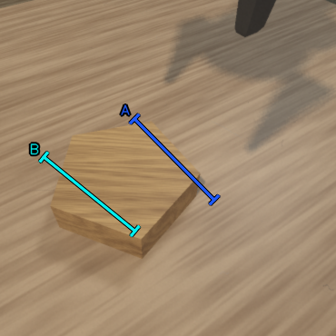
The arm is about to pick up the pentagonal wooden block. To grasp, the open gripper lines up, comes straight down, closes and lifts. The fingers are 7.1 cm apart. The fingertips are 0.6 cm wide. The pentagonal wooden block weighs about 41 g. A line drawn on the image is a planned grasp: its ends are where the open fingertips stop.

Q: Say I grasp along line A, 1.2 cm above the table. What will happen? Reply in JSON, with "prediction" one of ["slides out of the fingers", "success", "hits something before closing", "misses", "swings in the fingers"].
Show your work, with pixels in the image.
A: Open fingertips: [134, 118] and [214, 199]
Way in: clear.
The fingers overlap it by 0.8 cm from their tips.
Width at the pads: 4.7 cm
Once gripped, the pads press on it about 20° from head-on.
Weight: about 41 g
Center of mass: [124, 181], 3.0 cm horizontally from the middle of where it's gripped
The pads can hold that.
Answer: {"prediction": "success"}
